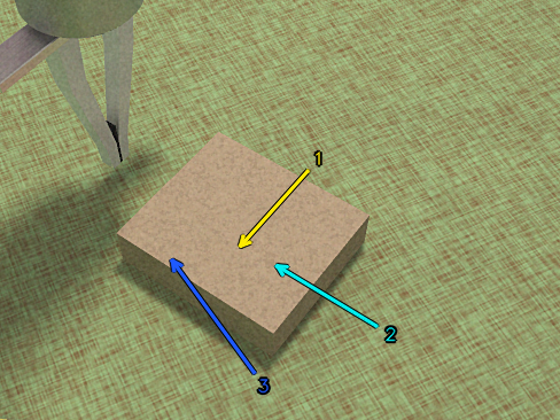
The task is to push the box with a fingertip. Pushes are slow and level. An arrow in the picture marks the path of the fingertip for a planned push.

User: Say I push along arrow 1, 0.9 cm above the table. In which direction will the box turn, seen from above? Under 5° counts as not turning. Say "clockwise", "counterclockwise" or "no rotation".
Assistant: no rotation
